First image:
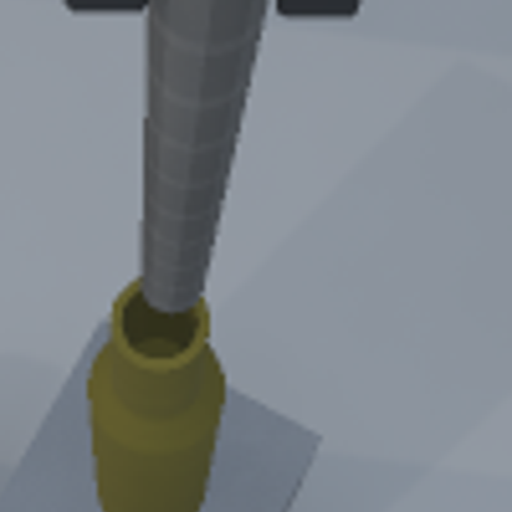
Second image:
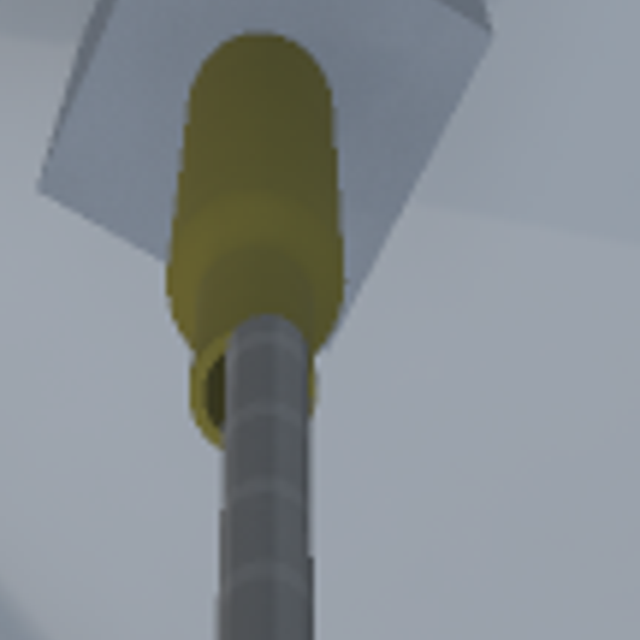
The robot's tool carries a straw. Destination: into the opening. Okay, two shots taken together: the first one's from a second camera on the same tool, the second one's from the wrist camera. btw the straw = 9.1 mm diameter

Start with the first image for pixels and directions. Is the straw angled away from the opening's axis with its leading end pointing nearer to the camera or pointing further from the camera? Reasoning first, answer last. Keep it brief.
Leading end at [172, 281]
50 mm back along its center line: [181, 211]
If it were straight, that would be at [181, 158]
The difference has a component of 51.7 px nearer to the camera
At about 8.35 px/mm, that's 51.7 / 8.35 = 6.2 mm
Its back end leans asin(6.2 / 50) = 7° that way, so its leading end points further from the camera
So: further
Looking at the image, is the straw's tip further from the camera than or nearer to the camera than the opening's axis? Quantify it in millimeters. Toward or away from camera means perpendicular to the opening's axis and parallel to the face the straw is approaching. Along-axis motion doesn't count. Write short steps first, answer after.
The first image: leading end at [172, 281], opening at [160, 321]
The second image: leading end at [267, 356], opening at [252, 395]
Let g be the gap along the axis, d the offset away from the first image's camera, and s the offset to the right in the first image
s ≈ 1.4 mm
In the first image it looks 5.7 mm out along the axis: 0.26 g + 0.96 d - 0.01 s = 5.7
In the second image it looks -4.0 mm out along the axis: 0.31 g - 0.95 d + 0.01 s = -4.0
Solving: g = 2.9 mm, d = 5.2 mm
So: 5.2 mm further
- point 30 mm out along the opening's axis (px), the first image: [163, 259]
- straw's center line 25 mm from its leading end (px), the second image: [266, 467]
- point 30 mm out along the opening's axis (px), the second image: [249, 495]
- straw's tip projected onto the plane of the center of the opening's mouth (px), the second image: [267, 348]
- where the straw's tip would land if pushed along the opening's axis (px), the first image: [172, 287]
